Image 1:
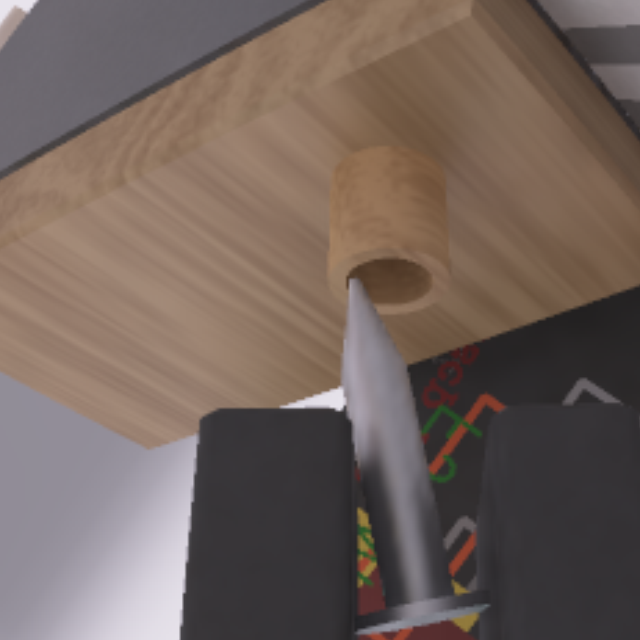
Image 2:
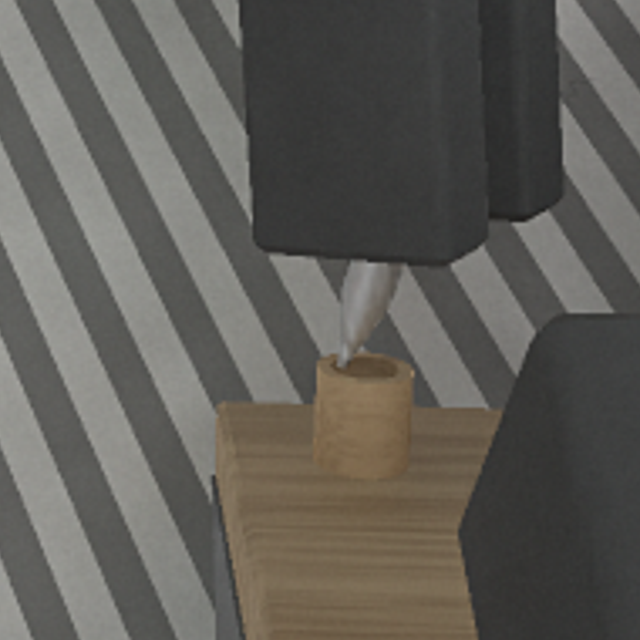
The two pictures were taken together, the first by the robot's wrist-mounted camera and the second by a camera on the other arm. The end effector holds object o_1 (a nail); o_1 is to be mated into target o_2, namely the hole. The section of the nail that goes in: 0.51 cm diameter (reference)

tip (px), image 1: x=354, y=279
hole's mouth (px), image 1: x=389, y=282
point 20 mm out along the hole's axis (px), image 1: x=392, y=516
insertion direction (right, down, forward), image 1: [0.00, -0.82, 0.58]
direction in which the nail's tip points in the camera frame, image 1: [-0.19, -0.91, 0.38]
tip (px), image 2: x=341, y=367
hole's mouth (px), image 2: x=365, y=367
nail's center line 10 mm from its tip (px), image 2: x=373, y=276
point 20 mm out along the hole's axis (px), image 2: x=373, y=179
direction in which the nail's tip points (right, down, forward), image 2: [-0.29, 0.94, 0.15]
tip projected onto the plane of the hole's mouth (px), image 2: x=341, y=372
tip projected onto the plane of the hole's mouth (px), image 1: x=354, y=274
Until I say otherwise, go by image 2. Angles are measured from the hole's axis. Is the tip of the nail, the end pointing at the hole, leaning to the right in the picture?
No
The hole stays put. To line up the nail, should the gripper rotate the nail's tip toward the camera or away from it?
Rotate the tip 5° away from the camera.
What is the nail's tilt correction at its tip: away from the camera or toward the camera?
The tip needs 5° away from the camera.
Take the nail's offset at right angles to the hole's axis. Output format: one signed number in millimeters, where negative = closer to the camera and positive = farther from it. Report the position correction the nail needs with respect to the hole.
1.9
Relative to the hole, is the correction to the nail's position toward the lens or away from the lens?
Away from the lens
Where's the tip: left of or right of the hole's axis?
left
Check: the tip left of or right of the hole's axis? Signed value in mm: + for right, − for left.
-2.3
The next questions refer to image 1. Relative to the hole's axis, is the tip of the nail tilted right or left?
left
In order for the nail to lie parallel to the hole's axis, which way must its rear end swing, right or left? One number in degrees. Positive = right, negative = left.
-11
